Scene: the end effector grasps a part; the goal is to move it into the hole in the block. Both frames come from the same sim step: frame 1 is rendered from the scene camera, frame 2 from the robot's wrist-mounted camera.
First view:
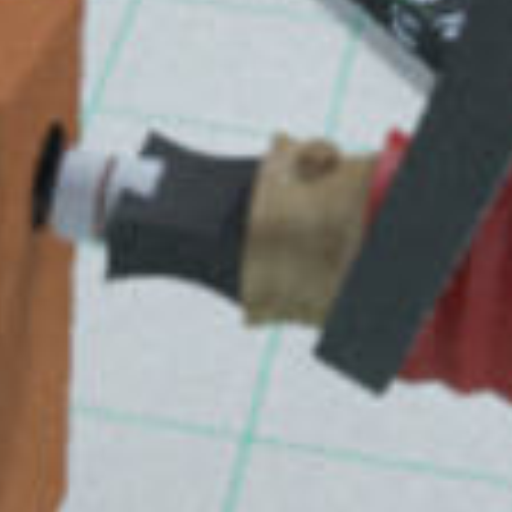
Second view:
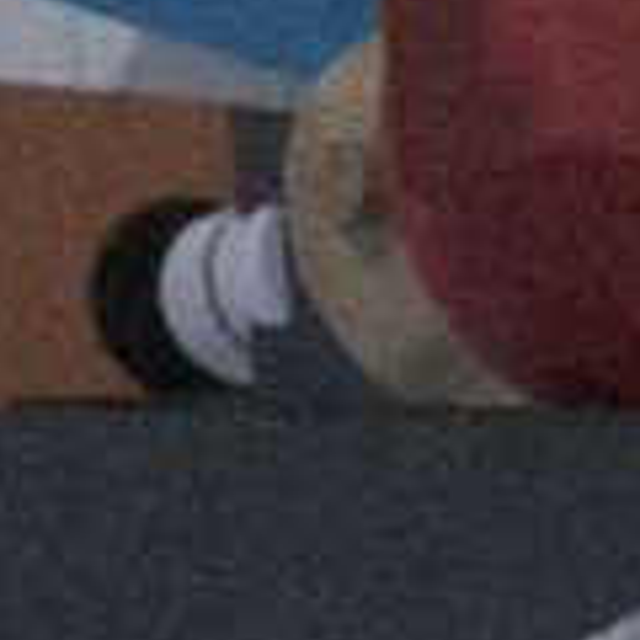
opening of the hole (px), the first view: (47, 175)
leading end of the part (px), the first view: (65, 191)
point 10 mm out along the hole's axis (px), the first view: (140, 196)
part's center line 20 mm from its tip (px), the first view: (256, 227)
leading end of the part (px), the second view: (242, 300)
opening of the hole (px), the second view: (196, 303)
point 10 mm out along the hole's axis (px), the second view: (304, 277)
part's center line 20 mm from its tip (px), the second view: (467, 225)
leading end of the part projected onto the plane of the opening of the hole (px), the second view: (222, 305)
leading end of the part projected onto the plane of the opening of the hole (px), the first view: (46, 187)
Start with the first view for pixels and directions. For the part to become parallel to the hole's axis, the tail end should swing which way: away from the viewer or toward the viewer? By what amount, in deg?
toward, 2 degrees
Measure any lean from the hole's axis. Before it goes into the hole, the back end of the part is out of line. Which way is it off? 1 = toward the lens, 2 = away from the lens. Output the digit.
2
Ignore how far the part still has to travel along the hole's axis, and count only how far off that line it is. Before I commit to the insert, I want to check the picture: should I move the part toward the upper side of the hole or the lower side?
Move it toward the upper side in the picture.
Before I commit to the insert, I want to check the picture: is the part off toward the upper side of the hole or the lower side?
It's off toward the lower side in the picture.
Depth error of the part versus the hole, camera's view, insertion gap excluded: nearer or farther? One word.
farther
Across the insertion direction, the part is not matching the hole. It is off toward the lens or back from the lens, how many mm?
Back from the lens, 0.8 mm.
